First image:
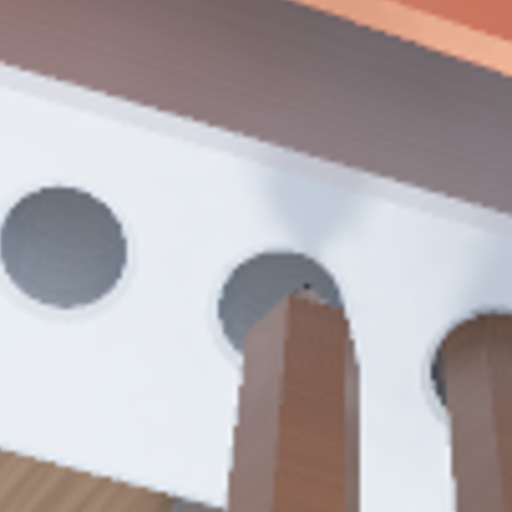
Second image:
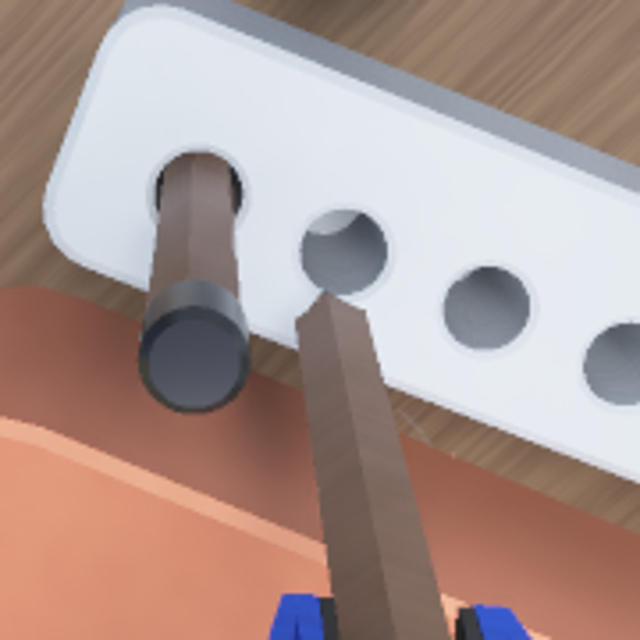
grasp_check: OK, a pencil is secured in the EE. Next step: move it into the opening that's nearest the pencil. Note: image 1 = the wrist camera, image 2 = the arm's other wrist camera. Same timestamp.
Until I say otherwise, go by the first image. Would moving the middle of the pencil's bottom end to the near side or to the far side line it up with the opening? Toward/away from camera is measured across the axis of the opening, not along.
far side

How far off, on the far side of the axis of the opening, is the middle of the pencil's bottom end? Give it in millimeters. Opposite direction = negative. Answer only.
-4.7

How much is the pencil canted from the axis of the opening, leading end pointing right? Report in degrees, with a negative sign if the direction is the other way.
0

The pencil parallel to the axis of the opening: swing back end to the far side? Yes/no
yes

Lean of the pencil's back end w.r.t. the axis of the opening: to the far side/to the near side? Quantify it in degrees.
3° to the near side
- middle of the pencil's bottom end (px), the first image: [306, 290]
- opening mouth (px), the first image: [281, 314]
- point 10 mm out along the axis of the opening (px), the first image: [278, 356]
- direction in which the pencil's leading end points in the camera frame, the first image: [-0.02, -0.47, 0.88]
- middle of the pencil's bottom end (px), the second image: [324, 294]
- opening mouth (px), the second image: [344, 254]
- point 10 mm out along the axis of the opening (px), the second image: [350, 270]
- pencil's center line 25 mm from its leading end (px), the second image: [336, 356]
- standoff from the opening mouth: 5.2 mm
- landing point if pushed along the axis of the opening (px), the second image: [321, 284]
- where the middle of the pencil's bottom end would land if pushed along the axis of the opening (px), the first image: [307, 269]
